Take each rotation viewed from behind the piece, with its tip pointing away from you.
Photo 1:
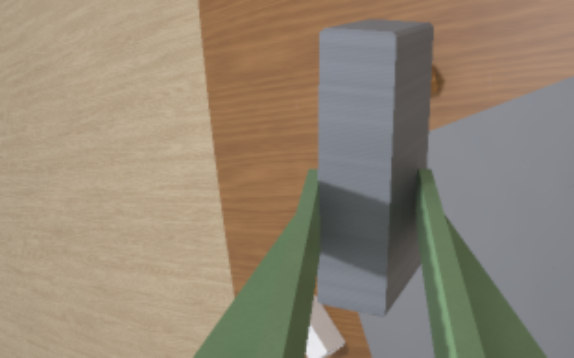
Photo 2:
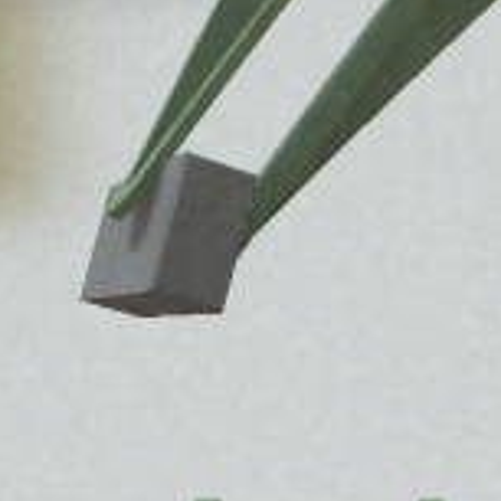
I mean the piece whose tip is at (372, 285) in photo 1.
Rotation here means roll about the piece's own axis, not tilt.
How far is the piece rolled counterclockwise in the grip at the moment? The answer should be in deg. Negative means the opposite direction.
-19.8

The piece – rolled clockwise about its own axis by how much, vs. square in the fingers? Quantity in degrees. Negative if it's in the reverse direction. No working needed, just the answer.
19.8
